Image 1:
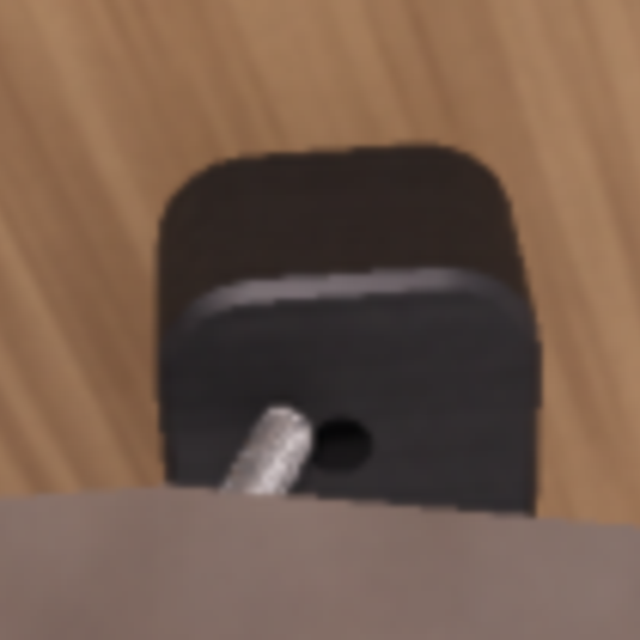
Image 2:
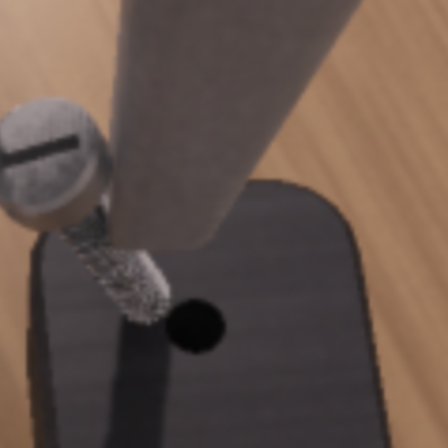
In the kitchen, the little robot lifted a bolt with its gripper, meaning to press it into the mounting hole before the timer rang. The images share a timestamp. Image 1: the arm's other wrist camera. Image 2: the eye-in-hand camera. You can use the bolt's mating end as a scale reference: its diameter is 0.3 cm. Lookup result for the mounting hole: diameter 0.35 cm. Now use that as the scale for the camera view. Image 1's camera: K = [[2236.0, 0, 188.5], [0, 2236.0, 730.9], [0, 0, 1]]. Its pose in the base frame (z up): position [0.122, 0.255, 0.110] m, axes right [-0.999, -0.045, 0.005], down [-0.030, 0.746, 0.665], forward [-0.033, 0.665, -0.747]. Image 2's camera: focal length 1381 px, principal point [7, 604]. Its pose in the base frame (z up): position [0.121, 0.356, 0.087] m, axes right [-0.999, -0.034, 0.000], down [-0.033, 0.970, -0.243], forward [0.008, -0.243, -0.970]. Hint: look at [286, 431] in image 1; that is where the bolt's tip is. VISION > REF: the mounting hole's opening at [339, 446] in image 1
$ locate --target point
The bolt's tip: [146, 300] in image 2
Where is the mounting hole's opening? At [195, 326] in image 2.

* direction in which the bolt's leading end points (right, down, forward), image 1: [0.35, -0.67, 0.65]
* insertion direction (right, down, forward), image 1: [0.00, -0.67, 0.75]
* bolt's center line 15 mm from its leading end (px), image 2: [63, 187]
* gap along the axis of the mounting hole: 0.6 mm
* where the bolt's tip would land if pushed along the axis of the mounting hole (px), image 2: [145, 305]
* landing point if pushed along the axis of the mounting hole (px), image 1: [285, 424]
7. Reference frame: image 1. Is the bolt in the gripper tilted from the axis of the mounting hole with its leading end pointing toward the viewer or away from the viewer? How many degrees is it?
toward, 2 deg
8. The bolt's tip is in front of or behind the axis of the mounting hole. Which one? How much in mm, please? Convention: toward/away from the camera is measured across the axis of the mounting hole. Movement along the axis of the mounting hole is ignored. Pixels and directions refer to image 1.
in front, 1.6 mm
